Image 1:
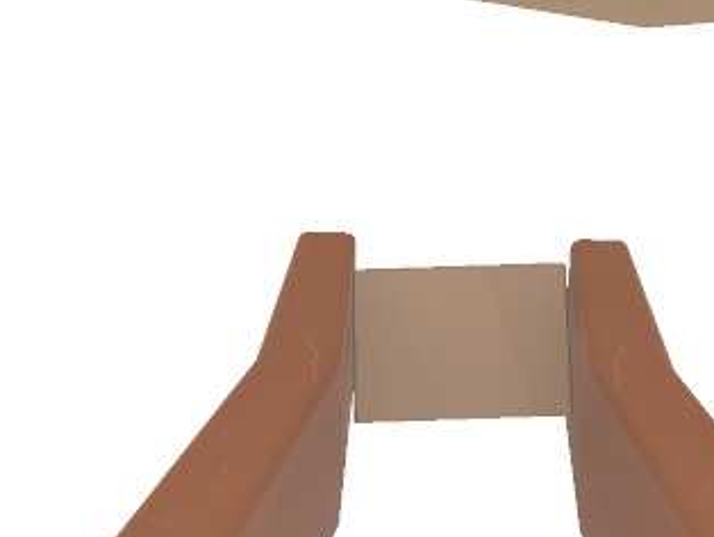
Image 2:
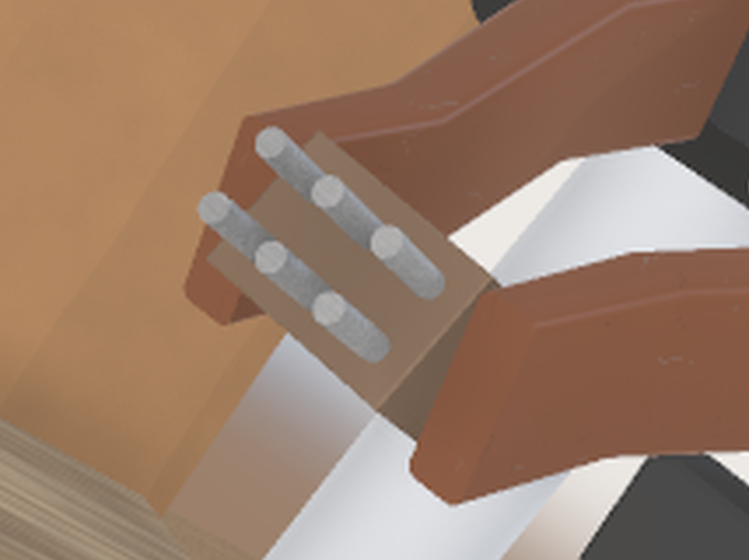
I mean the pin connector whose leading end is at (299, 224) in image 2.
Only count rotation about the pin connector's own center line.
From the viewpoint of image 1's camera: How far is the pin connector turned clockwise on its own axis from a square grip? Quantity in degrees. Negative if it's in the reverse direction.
-3
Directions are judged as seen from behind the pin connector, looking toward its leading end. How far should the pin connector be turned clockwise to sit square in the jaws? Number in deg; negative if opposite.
3
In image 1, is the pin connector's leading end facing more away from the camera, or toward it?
away
